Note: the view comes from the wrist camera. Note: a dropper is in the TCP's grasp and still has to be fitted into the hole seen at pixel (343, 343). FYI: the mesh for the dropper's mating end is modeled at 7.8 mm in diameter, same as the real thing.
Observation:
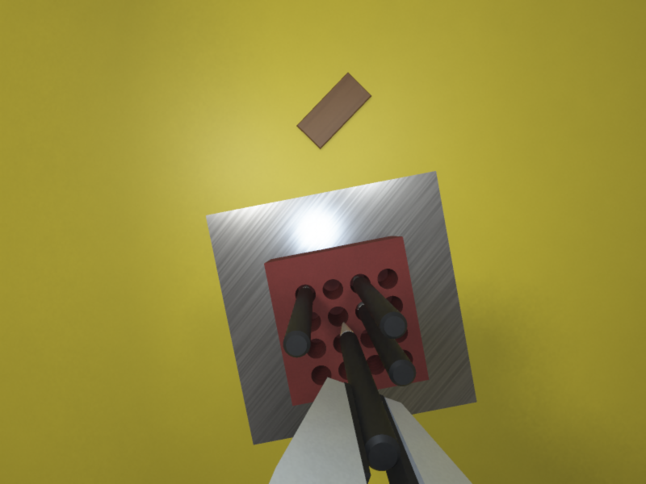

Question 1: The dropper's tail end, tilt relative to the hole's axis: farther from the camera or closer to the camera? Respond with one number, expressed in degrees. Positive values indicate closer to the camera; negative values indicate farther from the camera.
+0.2
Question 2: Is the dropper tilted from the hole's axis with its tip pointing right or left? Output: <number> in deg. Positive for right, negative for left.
-0.2
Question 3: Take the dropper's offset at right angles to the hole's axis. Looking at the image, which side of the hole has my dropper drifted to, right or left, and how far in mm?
Right, 3 mm
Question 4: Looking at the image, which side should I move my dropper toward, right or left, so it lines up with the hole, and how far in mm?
Left, 3 mm
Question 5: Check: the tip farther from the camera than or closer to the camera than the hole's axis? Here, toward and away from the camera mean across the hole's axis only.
Closer
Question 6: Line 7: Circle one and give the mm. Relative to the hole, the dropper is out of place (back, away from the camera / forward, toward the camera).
Forward, toward the camera, 11 mm
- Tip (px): (343, 323)
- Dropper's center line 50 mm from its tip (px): (357, 370)
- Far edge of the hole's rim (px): (345, 353)
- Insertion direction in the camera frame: [0.00, -0.04, 1.00]
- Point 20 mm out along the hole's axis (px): (347, 360)
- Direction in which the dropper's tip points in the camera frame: [-0.01, -0.03, 1.00]
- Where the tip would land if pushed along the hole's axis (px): (343, 322)
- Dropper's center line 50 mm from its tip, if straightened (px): (357, 371)
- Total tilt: 0.3°
